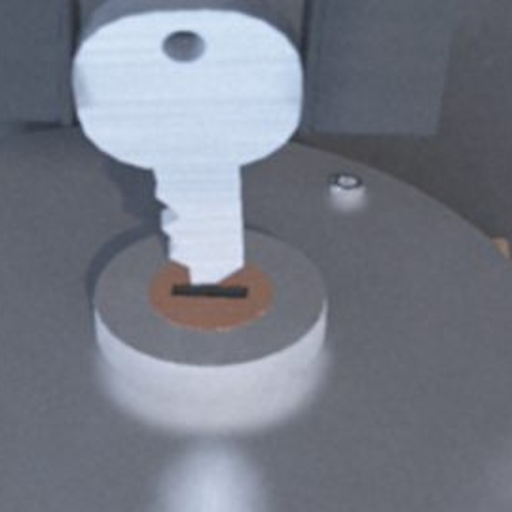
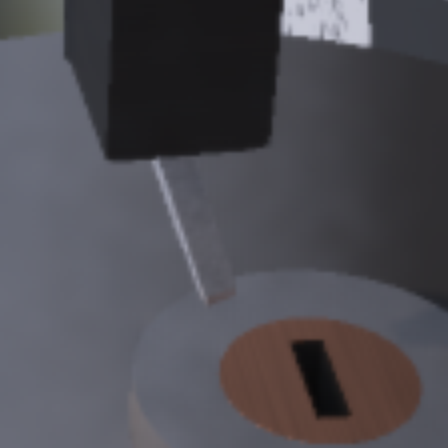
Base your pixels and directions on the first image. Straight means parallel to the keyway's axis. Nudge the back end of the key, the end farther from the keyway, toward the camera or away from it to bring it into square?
Away from it

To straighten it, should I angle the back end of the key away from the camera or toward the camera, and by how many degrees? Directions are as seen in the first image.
Away from the camera, 18 degrees

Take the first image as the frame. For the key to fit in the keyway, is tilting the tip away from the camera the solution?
No

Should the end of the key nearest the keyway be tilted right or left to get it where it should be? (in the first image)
left

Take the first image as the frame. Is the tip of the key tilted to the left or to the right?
The tip is tilted to the right.

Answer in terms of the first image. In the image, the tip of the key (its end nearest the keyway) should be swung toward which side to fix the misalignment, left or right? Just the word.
left

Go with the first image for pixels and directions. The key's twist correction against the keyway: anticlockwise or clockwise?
The twist correction is clockwise.

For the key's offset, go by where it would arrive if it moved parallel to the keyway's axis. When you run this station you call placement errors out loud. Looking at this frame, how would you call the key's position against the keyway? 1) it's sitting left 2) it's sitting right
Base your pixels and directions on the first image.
1

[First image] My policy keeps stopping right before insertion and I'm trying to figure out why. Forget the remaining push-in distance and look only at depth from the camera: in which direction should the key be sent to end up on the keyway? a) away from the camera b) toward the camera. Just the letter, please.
a

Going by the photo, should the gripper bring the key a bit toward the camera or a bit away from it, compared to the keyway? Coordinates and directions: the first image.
A bit away from the camera, 8.1 mm.

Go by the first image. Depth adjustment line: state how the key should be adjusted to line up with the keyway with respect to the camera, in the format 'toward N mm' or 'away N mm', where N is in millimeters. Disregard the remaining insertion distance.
away 8.1 mm
